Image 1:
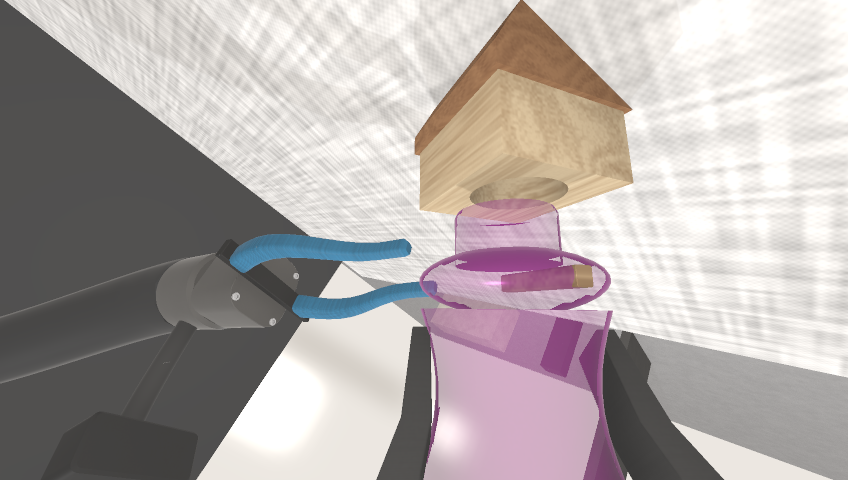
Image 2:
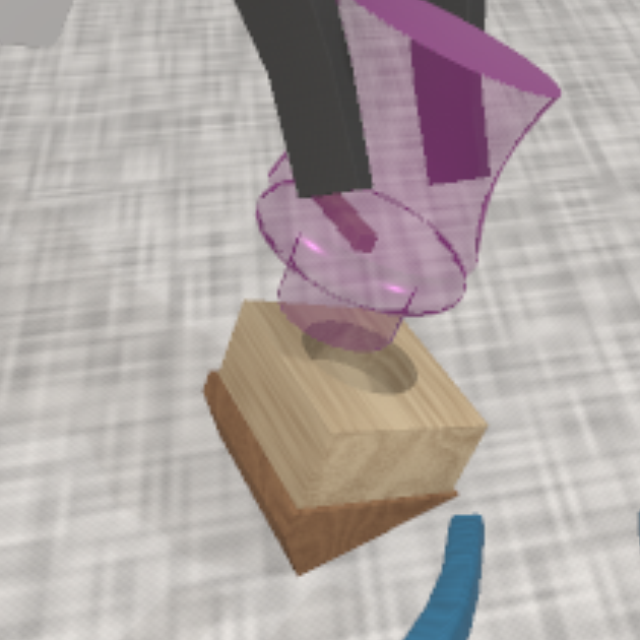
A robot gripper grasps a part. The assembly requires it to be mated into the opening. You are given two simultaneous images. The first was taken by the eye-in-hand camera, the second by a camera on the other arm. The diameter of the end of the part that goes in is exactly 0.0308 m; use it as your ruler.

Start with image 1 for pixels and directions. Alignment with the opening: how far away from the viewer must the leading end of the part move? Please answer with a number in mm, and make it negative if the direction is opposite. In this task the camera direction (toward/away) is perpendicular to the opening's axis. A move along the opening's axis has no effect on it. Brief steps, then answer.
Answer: Image 1: tip at (504, 214), opening at (516, 195)
Image 2: tip at (335, 316), opening at (361, 356)
Let g be the gap along the axis, d the offset away from image 1's camera, and s the offset to the right in image 1
s ≈ -4.2 mm
In image 1 it looks 5.4 mm out along the axis: 0.94 g + 0.33 d + 0.01 s = 5.4
In image 2 it looks -9.6 mm across the axis (right is positive): 0.98 d + 0.18 s = -9.6
Solving: g = 9.0 mm, d = -9.0 mm
Answer: +9.0

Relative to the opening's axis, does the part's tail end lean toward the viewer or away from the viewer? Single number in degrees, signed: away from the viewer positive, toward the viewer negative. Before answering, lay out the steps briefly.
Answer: If it were straight, the part would be seen about 74° from end-on
It's seen about 74° from end-on
Its tail end leans 74 - 74 = 0°
Answer: 0
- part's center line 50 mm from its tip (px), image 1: (513, 386)
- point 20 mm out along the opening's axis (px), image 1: (520, 253)
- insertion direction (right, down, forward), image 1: [0.01, -0.98, 0.21]
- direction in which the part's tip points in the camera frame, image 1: [0.01, -0.98, 0.21]
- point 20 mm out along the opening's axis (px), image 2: (389, 292)
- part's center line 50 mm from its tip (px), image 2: (411, 134)
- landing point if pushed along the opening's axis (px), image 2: (324, 345)
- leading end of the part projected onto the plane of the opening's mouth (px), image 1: (502, 187)
